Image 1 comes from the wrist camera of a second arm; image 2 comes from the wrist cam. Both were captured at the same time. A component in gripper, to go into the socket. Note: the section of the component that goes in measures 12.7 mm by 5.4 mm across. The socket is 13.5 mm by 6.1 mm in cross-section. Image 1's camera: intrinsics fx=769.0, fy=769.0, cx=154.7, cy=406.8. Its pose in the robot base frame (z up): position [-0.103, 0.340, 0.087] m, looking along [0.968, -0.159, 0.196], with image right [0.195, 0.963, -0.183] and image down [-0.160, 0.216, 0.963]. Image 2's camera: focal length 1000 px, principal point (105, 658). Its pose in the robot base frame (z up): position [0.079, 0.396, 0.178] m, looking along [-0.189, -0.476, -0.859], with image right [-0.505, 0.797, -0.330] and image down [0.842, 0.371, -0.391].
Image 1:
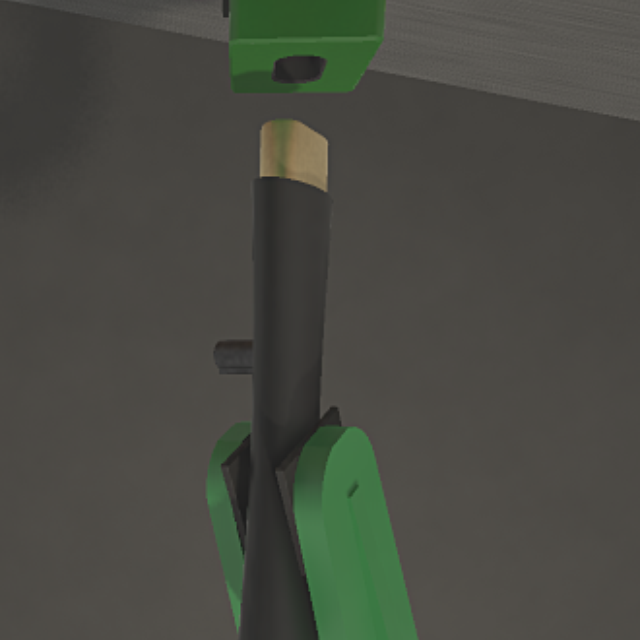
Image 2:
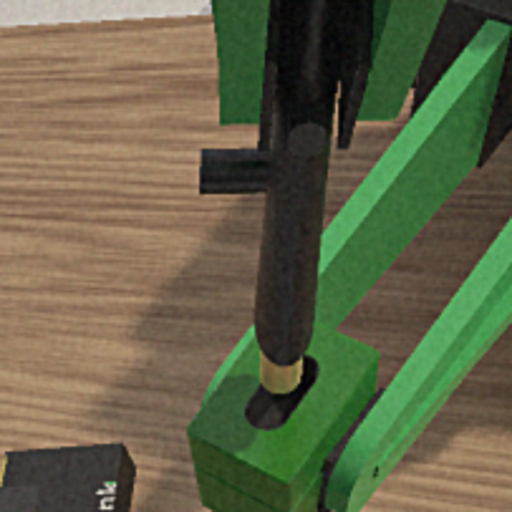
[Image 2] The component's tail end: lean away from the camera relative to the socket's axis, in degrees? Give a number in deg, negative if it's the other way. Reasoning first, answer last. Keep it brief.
Tip at (280, 359)
30 mm back along its center line: (297, 167)
If it were straight, that would be at (273, 196)
The difference has a component of 29.2 px further from the camera
At about 7.17 px/mm, that's 29.2 / 7.17 = 4.1 mm
Its tail end leans asin(4.1 / 30) = 8° that way, so its tip points nearer to the camera
Final answer: +8
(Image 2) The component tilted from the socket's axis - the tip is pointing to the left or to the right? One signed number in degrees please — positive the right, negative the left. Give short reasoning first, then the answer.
Tip at (280, 359)
30 mm back along its center line: (297, 167)
If it were straight, that would be at (273, 196)
The difference has a component of 25.2 px to the right
At about 9.23 px/mm, that's 25.2 / 9.23 = 2.7 mm
Its tail end leans asin(2.7 / 30) = 5° that way, so its tip points to the left
Final answer: -5
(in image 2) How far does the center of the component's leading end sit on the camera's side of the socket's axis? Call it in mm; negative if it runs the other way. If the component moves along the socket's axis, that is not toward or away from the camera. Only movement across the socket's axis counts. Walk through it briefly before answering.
Image 2: tip at (280, 359), socket at (282, 391)
Image 1: tip at (295, 134), socket at (298, 70)
Let g be the gap along the axis, d the offset away from image 2's camera, and s the offset to the right in image 2
s ≈ -0.1 mm
In image 2 it looks 4.2 mm out along the axis: 0.55 g + 0.83 d = 4.2
In image 1 it looks 7.8 mm out along the axis: 0.97 g - 0.21 d - 0.13 s = 7.8
Solving: g = 8.0 mm, d = -0.2 mm
Final answer: +0.2
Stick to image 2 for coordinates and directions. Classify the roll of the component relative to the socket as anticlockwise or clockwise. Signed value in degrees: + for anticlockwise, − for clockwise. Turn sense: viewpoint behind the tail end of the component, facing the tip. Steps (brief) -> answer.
Across its tip, its midline runs from (261, 359) to (298, 359)
Matched to the socket, that would run from (264, 352) to (296, 367)
So it's rolled about 33° anticlockwise
Final answer: +33
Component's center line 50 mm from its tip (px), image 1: (283, 506)
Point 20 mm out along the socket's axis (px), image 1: (292, 225)
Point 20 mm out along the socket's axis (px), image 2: (278, 301)
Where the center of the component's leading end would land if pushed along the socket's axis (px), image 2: (281, 392)
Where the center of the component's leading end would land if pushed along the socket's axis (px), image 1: (298, 70)
